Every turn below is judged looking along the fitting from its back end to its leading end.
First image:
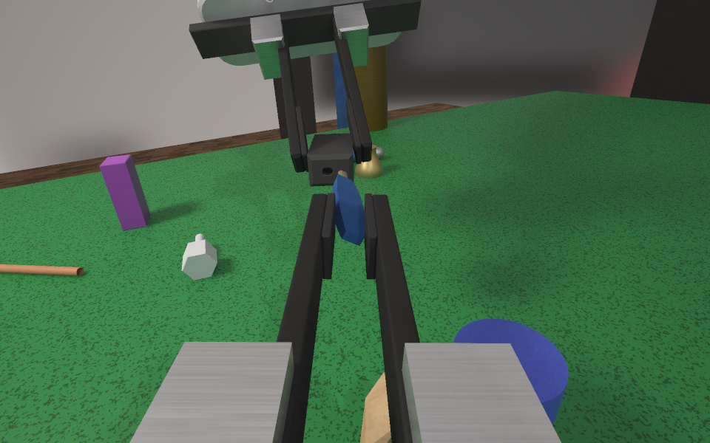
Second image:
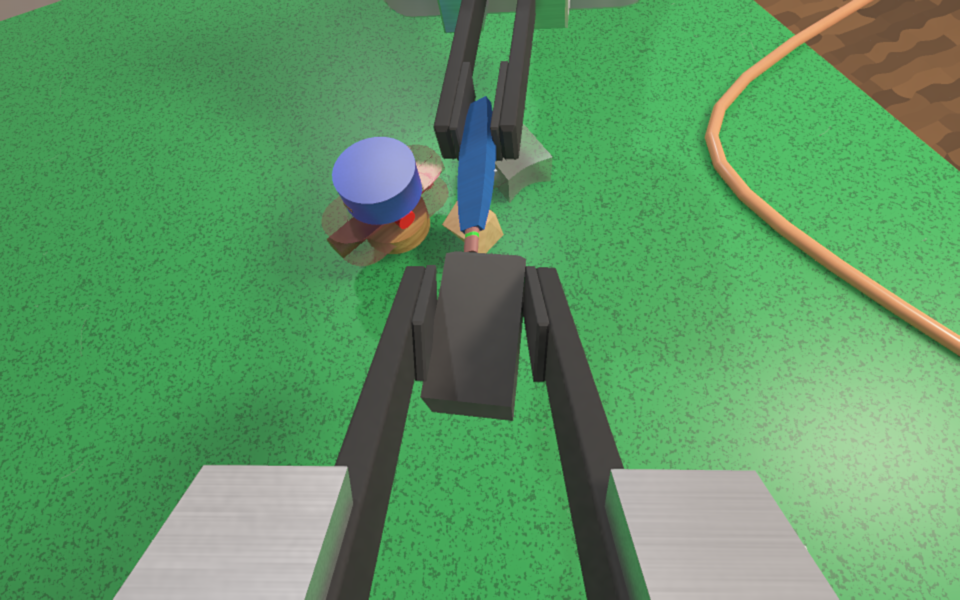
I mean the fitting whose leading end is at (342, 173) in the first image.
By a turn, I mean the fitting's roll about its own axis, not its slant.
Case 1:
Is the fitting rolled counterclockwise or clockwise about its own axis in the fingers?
Clockwise
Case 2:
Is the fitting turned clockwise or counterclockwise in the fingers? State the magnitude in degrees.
Clockwise, 27°
